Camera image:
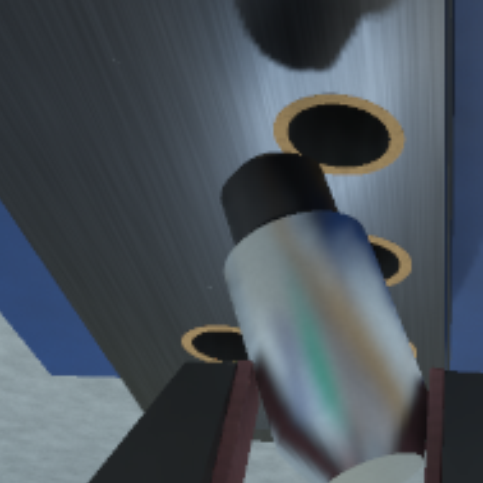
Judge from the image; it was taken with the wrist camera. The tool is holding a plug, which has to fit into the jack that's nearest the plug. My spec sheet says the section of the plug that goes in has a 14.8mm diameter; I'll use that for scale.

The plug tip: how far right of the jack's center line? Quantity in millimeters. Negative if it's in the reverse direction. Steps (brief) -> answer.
Tip at (268,175), jack at (339,136)
Gap along the axis ≈ 11.7 mm
Pushed straight in, it lands at (278,110)
Its miss has a component of 63.8 px left
Scale that way ≈ 6.8 px/mm
Offset = 63.8 / 6.8 = 9.4 mm
Answer: -9.4
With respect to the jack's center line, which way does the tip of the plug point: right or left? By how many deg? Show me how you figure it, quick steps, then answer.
Tip at (268,175)
30 mm back along its center line: (331,358)
If it were straight, that would be at (240,370)
The difference has a component of 89.0 px right
At about 7.97 px/mm, that's 89.0 / 7.97 = 11.2 mm
Its back end leans asin(11.2 / 30) = 22° that way, so its tip points left
Answer: 22° left
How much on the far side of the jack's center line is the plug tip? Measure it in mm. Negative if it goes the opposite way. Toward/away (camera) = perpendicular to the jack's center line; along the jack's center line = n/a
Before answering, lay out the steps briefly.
Tip at (268,175), jack at (339,136)
Gap along the axis ≈ 11.7 mm
Pushed straight in, it lands at (278,110)
Its miss has a component of 17.6 px towards the camera
Scale that way ≈ 4.17 px/mm
Offset = 17.6 / 4.17 = 4.2 mm
Answer: -4.2
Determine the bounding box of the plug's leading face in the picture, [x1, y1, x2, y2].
[232, 151, 304, 198]
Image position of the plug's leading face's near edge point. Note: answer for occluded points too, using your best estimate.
(269,152)
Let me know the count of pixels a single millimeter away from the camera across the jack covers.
4.1
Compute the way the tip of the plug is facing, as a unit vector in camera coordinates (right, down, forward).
[-0.34, -0.82, 0.46]
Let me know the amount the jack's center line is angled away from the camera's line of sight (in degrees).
53
